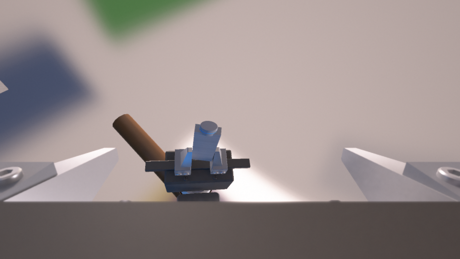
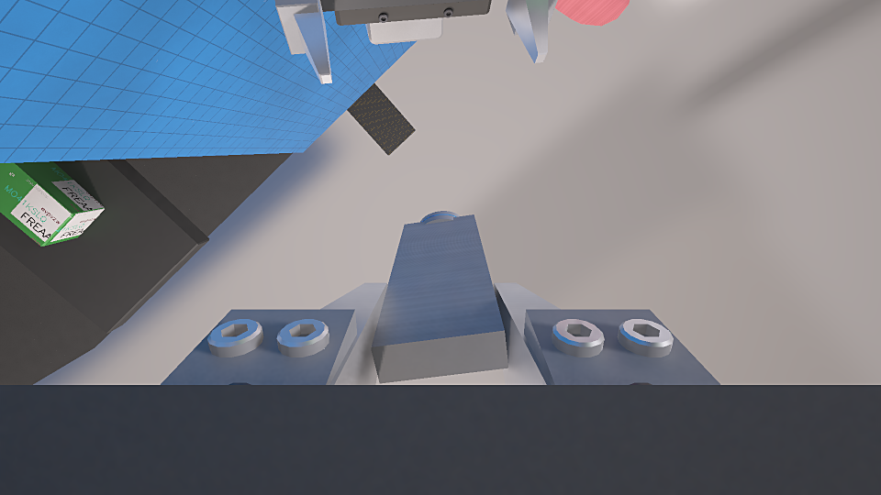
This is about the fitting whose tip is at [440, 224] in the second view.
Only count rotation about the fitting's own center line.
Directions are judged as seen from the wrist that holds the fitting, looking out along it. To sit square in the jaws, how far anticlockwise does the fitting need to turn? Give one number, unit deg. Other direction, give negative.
-8

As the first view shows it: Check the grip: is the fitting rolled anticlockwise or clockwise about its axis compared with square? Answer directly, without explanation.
clockwise

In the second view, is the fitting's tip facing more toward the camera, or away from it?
away

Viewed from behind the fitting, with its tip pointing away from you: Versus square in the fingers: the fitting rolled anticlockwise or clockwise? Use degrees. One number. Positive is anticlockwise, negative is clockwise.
8
